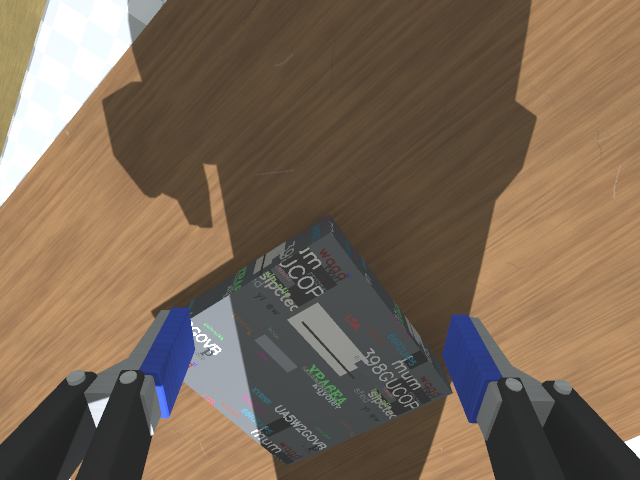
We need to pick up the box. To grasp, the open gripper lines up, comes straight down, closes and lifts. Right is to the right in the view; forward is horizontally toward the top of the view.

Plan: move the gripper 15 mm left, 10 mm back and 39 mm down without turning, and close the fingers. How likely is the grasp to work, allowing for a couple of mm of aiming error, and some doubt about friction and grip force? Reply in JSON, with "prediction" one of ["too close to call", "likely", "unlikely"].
{"prediction": "unlikely"}
